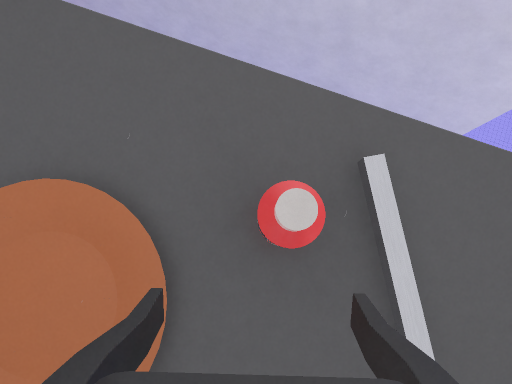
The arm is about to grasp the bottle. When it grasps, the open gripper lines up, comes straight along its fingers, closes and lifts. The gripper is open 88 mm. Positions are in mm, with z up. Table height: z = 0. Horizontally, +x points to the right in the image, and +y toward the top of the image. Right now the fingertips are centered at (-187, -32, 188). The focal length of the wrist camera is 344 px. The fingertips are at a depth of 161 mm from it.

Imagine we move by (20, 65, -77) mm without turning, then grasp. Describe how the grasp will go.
It's held firmly, and lifts cleanly.

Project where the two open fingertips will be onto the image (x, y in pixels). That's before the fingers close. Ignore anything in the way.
(224, 191) and (347, 194)
